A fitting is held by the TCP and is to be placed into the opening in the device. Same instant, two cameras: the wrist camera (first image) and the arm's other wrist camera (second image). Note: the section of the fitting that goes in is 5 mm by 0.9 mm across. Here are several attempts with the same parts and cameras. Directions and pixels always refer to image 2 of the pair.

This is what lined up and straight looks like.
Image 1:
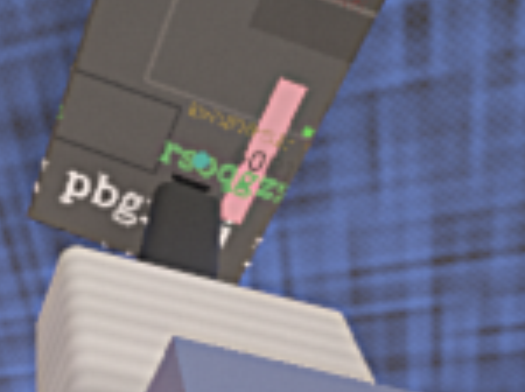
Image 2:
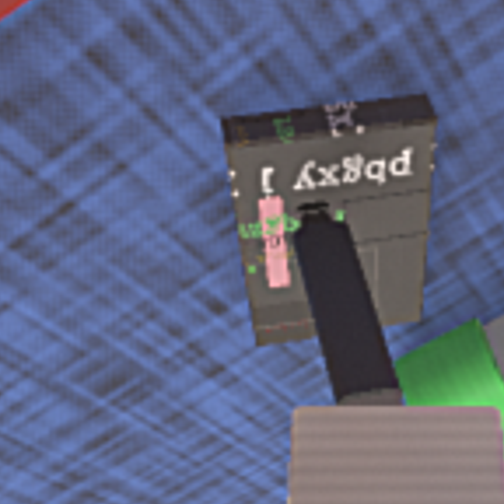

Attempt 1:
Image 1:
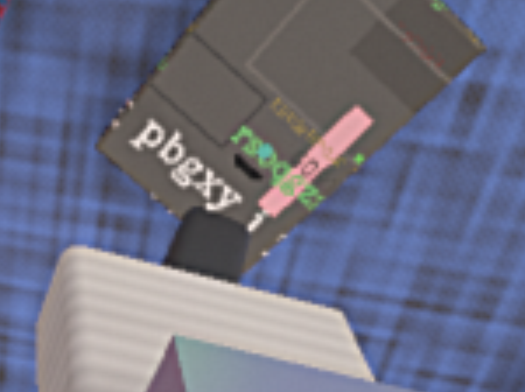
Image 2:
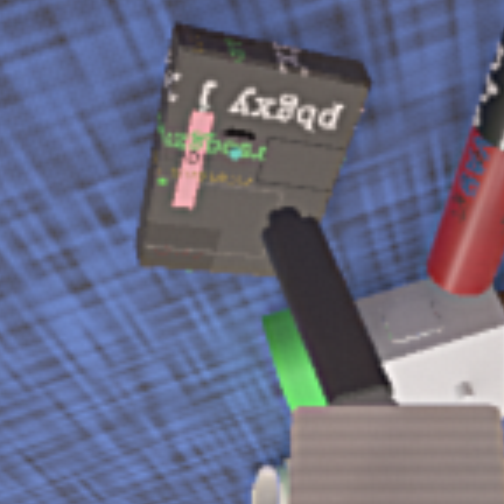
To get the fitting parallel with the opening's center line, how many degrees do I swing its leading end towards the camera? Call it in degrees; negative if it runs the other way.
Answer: -1.5
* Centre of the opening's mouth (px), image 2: (239, 133)
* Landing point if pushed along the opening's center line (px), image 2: (255, 129)
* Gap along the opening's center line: 2.0 cm

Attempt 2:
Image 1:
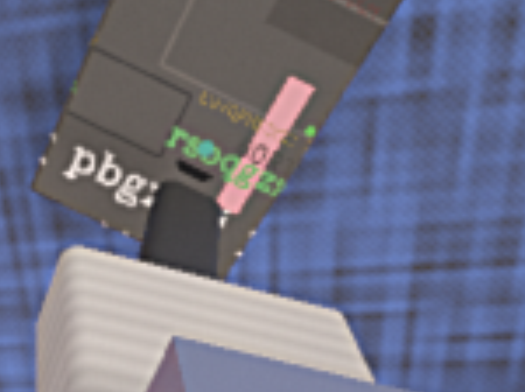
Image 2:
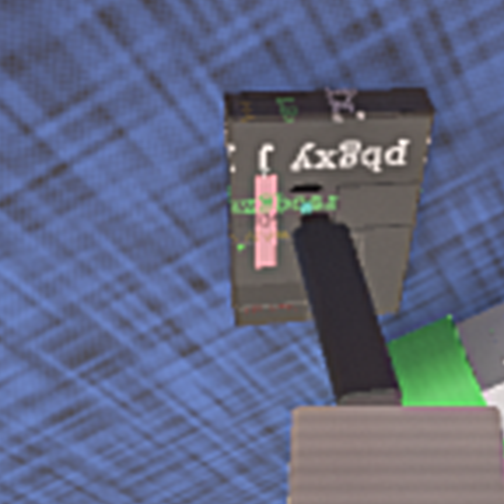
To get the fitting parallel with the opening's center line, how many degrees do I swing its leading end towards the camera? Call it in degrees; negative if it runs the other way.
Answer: 0.0
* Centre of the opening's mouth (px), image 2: (306, 188)
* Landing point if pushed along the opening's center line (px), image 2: (307, 187)
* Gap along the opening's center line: 0.6 cm

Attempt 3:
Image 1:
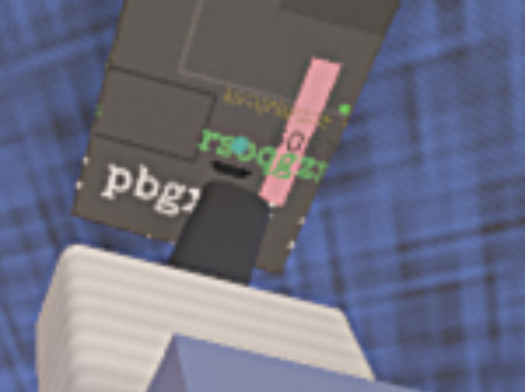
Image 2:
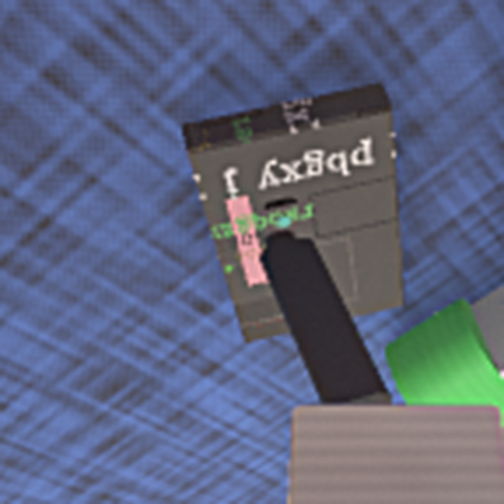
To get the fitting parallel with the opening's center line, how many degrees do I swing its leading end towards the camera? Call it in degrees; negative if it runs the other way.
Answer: 1.1
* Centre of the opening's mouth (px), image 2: (280, 202)
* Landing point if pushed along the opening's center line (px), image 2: (270, 206)
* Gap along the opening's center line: 0.6 cm

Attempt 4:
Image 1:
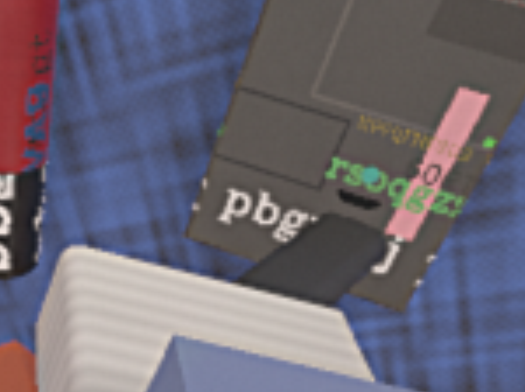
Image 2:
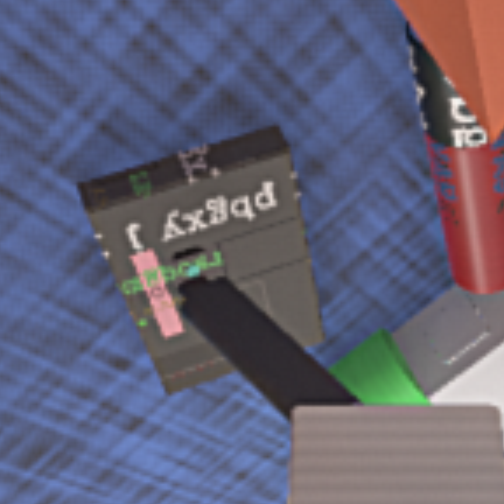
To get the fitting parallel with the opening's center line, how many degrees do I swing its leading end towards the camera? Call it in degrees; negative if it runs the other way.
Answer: 1.1
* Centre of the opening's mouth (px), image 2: (187, 252)
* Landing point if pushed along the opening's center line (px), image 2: (177, 254)
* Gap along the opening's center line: 0.6 cm
